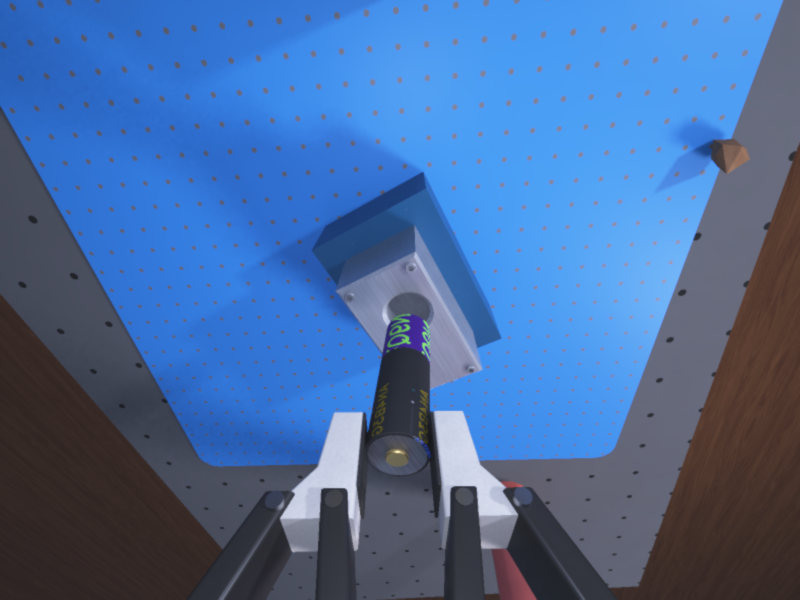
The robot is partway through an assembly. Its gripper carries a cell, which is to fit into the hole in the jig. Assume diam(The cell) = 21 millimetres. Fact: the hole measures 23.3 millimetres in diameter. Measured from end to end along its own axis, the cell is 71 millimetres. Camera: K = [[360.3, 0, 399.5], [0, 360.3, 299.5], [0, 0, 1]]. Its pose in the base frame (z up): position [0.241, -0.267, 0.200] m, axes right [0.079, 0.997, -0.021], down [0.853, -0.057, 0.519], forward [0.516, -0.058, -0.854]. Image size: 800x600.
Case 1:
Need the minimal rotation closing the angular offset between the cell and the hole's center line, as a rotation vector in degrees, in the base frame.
[-3, 3, 0]
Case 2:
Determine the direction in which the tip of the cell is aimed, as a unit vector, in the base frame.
[0.05, 0.05, -1.00]
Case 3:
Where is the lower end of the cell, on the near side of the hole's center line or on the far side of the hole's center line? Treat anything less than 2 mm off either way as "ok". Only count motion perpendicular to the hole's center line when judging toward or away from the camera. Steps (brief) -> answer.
Tip at (408, 332), hole at (408, 313)
Gap along the axis ≈ 18.2 mm
Pushed straight in, it lands at (408, 311)
Its miss has a component of 2.1 px to the near side
Scale that way ≈ 1.58 px/mm
Offset = 2.1 / 1.58 = 1.3 mm
So: ok
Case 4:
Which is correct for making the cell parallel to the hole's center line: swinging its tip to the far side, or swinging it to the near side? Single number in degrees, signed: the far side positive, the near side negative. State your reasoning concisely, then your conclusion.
If it were straight, the cell would be seen about 36° from end-on
It's seen about 34° from end-on
Its tail end leans 36 - 34 = 2° to the near side, so its tip points to the far side
So: -2
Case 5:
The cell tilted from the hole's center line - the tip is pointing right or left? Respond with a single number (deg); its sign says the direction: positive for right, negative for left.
3
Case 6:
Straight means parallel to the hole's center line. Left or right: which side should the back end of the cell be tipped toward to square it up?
Right
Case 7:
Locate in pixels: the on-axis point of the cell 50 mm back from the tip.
(401, 408)
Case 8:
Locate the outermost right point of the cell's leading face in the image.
(429, 332)
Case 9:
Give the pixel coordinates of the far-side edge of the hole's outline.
(408, 331)
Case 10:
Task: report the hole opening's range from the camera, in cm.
19.2 cm
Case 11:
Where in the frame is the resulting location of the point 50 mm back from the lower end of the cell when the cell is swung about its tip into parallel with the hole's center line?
(408, 413)
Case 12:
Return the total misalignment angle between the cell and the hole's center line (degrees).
4°
